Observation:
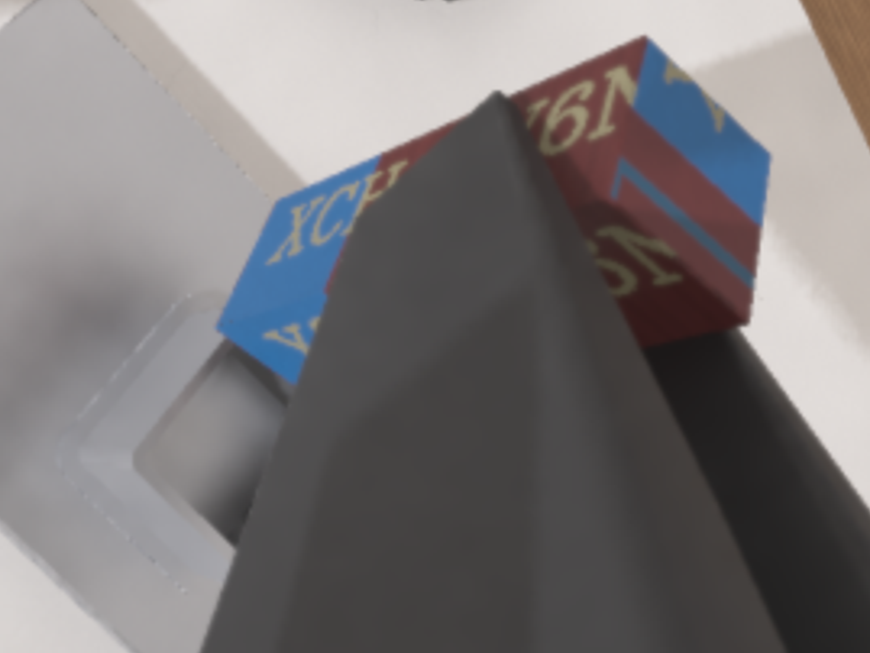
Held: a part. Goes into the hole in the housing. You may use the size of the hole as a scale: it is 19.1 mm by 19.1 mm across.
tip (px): [301, 304]
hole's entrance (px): [264, 443]
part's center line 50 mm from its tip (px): [681, 179]
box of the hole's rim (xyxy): [142, 312, 373, 584]
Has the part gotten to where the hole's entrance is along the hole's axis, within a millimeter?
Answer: no
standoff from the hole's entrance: 9 mm
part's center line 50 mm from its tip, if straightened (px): [629, 254]
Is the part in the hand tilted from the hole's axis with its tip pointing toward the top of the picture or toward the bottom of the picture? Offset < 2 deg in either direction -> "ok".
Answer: down
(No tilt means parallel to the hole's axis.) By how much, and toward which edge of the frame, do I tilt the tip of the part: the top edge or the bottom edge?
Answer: 6° toward the top edge
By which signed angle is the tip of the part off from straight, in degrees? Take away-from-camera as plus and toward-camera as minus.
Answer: -8°
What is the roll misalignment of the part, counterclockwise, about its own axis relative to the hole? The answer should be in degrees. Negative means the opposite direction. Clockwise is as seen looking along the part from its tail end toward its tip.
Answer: +11
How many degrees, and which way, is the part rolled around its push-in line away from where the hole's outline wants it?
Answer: 11° counterclockwise.
